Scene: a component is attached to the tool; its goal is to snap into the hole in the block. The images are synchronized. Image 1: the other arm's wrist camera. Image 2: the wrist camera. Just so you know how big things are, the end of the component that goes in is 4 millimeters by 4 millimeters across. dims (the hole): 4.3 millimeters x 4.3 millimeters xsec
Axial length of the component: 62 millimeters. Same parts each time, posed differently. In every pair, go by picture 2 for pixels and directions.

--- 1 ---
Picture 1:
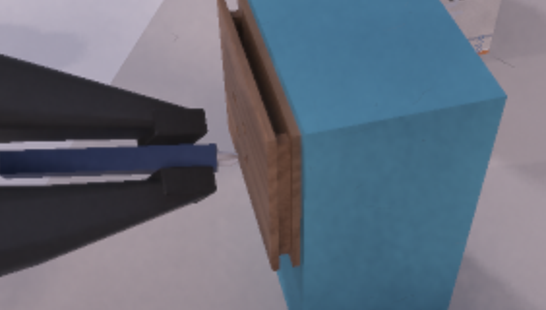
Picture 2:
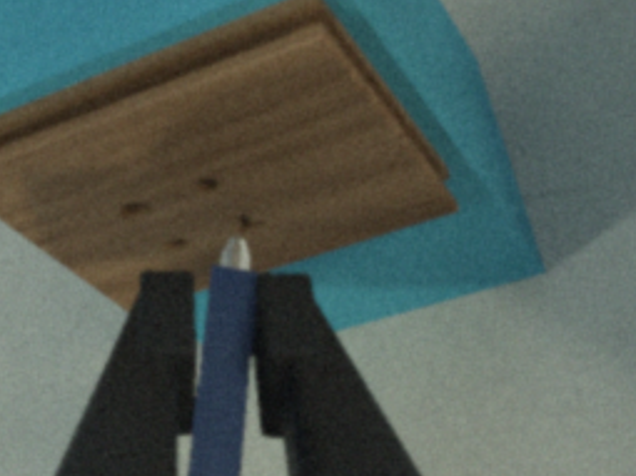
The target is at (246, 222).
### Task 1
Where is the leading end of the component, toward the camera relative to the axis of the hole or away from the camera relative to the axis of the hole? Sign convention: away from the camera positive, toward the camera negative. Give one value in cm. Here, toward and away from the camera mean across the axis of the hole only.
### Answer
0.0
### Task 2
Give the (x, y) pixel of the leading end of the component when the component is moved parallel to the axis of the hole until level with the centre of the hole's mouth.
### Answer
(236, 225)

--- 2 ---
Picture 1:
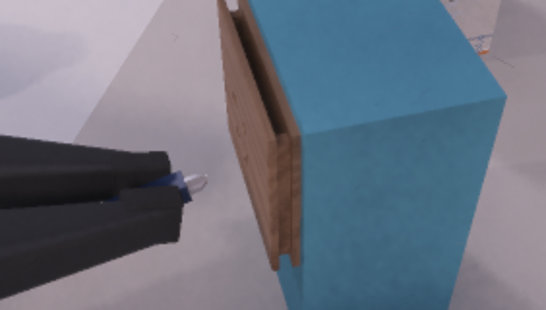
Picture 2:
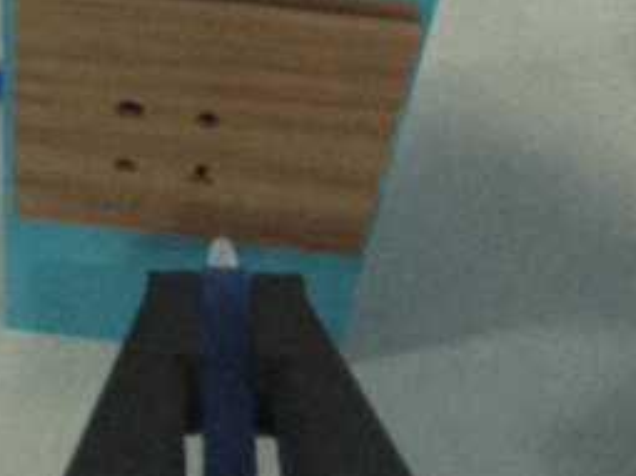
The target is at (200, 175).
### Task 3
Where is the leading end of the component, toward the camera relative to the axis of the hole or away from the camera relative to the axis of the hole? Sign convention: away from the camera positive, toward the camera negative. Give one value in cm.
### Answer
0.0
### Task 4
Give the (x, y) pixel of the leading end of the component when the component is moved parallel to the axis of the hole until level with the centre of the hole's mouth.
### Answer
(224, 176)

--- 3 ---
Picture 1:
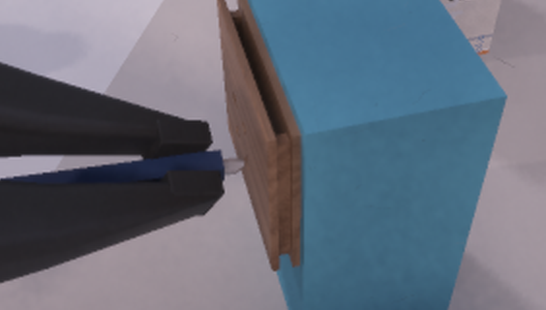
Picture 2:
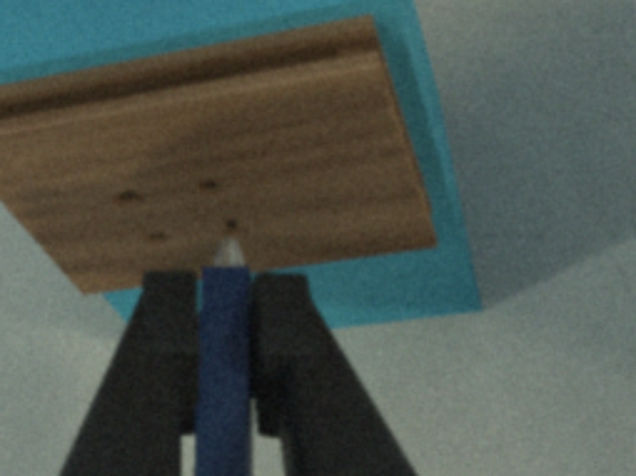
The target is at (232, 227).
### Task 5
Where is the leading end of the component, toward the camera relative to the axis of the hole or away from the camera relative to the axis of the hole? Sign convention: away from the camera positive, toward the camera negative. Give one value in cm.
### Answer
0.2
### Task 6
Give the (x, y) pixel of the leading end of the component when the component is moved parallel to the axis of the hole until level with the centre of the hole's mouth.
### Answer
(228, 234)

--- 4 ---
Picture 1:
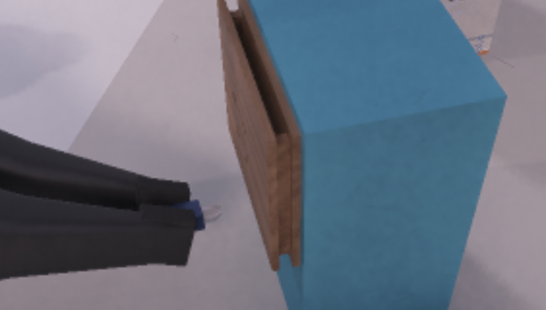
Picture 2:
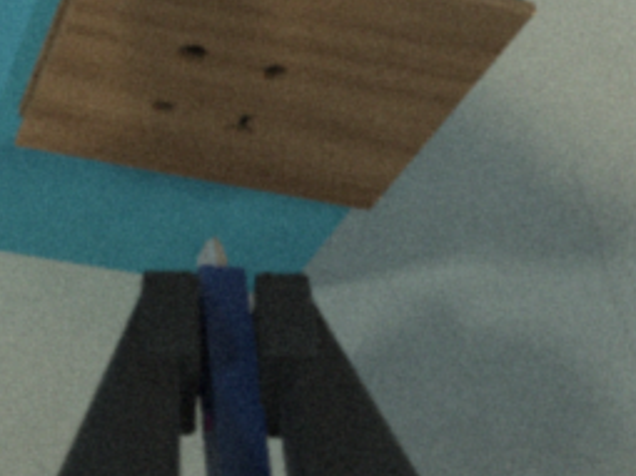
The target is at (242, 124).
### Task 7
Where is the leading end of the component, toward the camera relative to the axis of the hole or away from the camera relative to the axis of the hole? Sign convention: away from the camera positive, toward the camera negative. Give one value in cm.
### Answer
1.5
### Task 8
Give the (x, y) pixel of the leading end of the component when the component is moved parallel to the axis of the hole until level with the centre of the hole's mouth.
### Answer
(210, 189)

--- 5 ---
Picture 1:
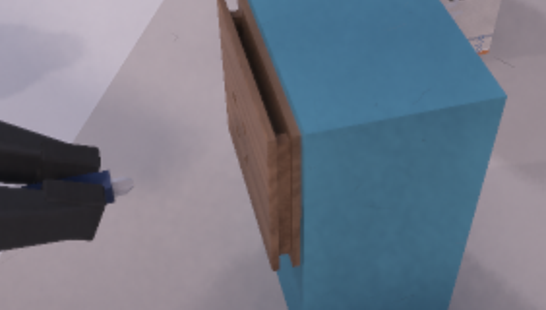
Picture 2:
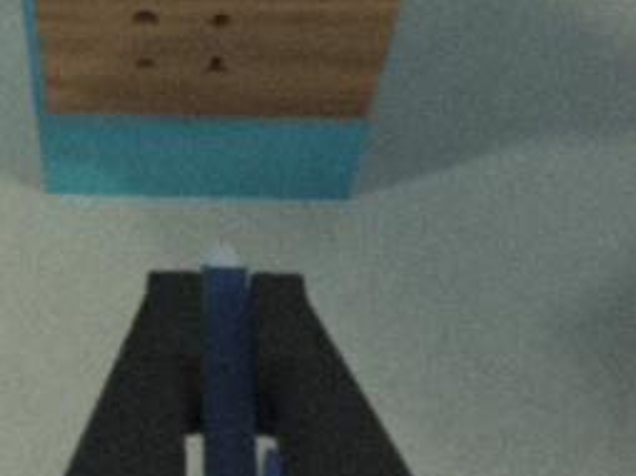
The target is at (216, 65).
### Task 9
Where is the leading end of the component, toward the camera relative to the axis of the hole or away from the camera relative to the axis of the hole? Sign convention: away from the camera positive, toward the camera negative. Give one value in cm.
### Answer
0.0
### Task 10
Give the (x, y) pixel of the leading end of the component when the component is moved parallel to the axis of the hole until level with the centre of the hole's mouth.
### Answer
(216, 65)
